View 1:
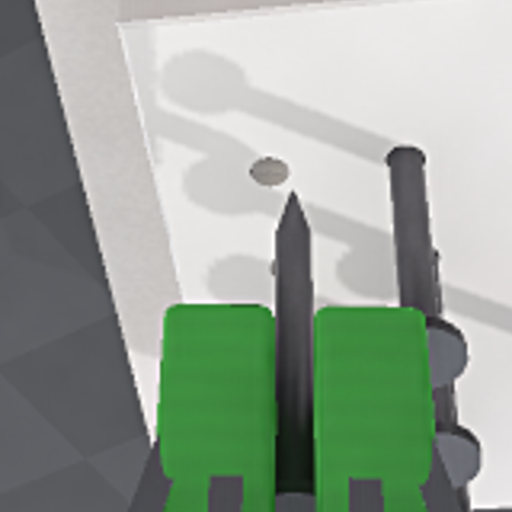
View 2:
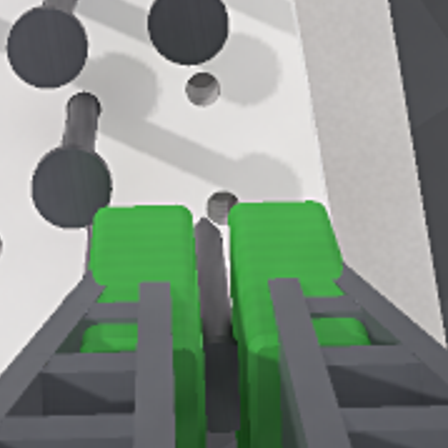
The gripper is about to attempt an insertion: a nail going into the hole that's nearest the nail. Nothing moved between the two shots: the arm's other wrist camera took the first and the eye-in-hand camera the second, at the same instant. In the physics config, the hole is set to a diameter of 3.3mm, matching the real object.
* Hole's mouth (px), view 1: [269, 171]
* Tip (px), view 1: [293, 192]
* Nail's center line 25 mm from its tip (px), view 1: [295, 469]
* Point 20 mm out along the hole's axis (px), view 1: [268, 378]
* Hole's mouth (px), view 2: [223, 208]
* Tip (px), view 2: [203, 218]
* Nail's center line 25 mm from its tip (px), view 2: [217, 358]
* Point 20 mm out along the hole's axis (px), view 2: [237, 310]
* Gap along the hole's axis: 2.2 mm
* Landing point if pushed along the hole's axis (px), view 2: [202, 208]
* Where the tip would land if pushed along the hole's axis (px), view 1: [292, 172]
